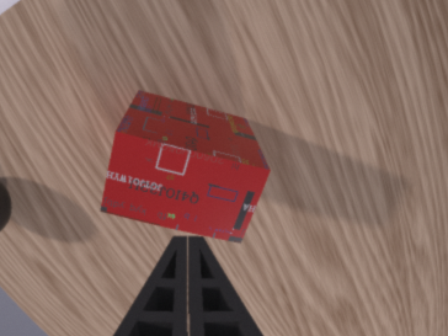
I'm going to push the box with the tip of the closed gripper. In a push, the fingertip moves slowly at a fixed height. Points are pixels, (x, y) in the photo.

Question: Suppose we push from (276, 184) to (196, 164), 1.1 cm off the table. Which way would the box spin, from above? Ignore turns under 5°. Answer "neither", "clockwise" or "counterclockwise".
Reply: clockwise
